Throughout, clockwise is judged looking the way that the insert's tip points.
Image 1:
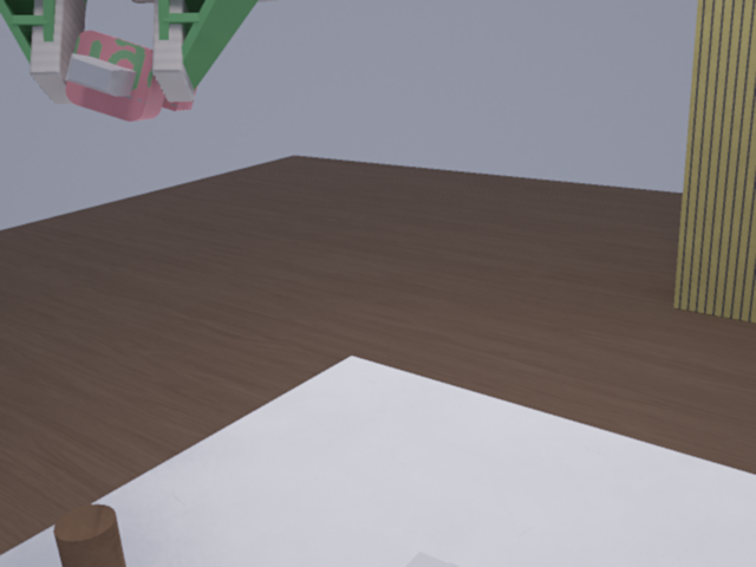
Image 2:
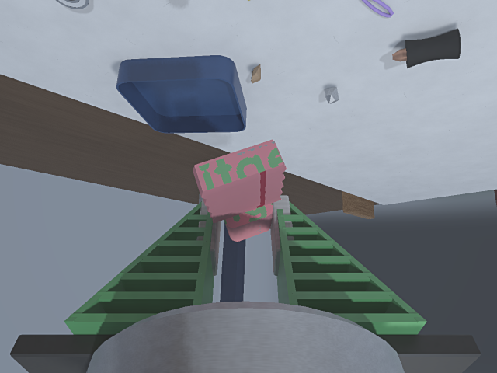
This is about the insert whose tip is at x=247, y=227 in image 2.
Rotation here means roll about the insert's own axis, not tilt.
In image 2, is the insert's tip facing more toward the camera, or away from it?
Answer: away
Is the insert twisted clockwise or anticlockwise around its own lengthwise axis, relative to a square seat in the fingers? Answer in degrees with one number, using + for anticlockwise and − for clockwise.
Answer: +19
